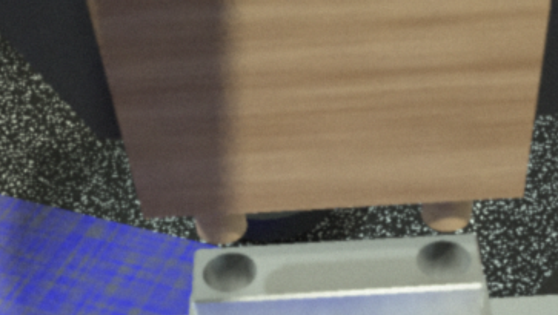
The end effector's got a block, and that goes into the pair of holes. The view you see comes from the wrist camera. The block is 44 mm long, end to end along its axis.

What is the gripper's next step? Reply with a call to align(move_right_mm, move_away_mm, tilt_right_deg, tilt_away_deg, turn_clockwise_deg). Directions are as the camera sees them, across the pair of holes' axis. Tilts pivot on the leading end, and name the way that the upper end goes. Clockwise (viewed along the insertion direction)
align(0.0, 0.0, 0, 0, 0)
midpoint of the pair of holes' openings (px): (336, 266)
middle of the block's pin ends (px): (334, 223)
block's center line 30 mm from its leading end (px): (322, 23)
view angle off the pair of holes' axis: 44.1°
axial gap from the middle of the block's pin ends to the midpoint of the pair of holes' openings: 8.0 mm
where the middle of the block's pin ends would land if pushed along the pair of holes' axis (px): (336, 266)
